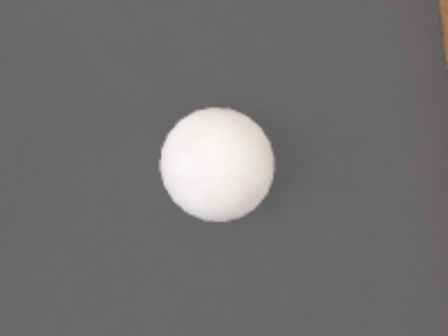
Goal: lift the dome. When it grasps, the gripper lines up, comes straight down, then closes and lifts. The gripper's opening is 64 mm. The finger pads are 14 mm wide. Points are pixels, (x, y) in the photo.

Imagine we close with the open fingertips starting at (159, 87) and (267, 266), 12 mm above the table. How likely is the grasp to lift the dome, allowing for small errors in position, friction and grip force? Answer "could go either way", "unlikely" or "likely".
unlikely
